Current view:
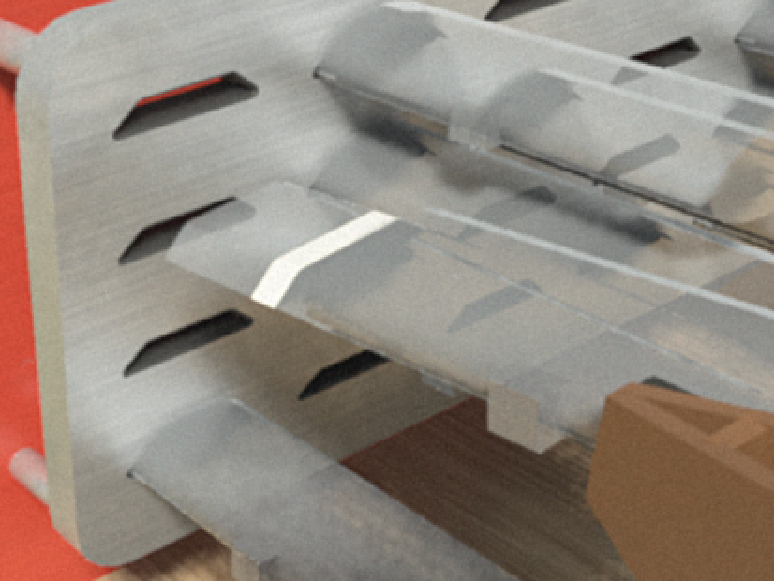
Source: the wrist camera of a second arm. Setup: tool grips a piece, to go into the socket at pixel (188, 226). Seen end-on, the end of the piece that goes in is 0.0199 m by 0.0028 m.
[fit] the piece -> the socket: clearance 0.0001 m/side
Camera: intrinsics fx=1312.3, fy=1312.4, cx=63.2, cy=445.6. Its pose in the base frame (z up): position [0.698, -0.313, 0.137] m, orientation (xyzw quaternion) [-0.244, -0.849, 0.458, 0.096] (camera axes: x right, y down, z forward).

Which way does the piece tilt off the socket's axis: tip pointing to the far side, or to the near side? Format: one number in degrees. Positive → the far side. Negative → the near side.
2.7

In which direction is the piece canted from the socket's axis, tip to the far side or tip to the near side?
Far side

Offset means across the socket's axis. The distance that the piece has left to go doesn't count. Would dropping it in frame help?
Yes

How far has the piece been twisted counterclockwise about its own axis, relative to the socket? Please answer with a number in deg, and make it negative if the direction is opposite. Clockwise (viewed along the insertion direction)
5.1
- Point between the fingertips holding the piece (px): (724, 378)
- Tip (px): (233, 213)

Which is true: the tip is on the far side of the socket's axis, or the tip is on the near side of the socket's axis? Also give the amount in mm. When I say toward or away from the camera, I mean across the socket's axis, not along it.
Near side, 9 mm

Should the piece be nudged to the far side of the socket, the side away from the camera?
Yes
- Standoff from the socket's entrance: 14 mm
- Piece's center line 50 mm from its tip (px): (641, 362)

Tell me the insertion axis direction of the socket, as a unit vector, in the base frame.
[0.06, -1.00, 0.00]

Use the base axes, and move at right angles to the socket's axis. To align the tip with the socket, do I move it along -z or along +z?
-z

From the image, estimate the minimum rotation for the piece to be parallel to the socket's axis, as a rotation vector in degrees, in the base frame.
[-5, 0, 0]
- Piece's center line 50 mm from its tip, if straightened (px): (632, 408)
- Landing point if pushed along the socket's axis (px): (153, 174)
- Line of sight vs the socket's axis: 44.3°

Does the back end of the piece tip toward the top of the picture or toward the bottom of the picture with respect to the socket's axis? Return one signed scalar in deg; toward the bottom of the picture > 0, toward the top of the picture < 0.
-4.0

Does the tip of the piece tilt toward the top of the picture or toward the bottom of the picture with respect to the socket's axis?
Down
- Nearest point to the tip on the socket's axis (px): (267, 267)

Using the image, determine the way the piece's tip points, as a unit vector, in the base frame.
[0.06, -0.99, -0.08]
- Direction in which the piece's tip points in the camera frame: [-0.55, -0.37, 0.75]

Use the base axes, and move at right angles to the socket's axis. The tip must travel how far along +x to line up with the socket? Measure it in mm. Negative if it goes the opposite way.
-5
